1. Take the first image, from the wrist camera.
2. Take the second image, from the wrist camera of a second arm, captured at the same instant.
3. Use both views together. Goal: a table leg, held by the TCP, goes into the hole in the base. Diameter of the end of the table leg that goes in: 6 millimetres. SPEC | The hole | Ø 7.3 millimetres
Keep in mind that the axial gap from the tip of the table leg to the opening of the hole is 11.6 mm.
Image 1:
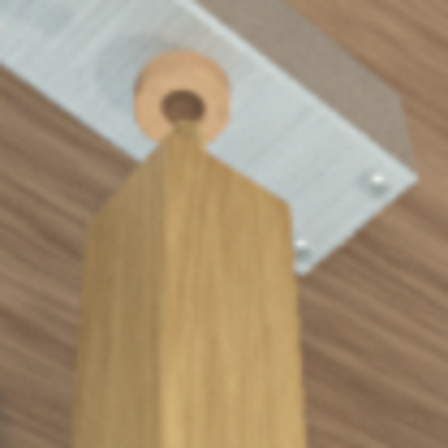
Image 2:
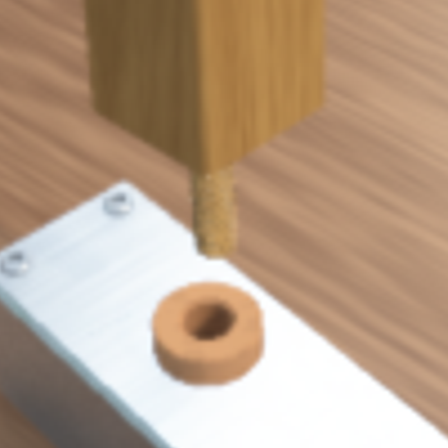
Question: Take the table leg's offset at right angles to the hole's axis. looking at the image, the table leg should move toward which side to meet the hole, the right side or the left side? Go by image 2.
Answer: the left side
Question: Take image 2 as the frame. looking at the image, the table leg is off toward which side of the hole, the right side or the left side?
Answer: the right side
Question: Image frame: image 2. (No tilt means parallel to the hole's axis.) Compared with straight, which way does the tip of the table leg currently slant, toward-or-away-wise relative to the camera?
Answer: Toward the camera
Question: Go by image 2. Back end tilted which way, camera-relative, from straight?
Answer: Away from the camera.
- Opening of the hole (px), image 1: [182, 110]
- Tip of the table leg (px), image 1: [188, 135]
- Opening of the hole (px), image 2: [207, 318]
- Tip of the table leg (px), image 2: [215, 247]
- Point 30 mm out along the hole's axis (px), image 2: [195, 157]
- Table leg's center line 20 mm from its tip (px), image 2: [209, 128]
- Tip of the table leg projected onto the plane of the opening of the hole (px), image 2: [218, 305]
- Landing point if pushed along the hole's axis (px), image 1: [189, 95]
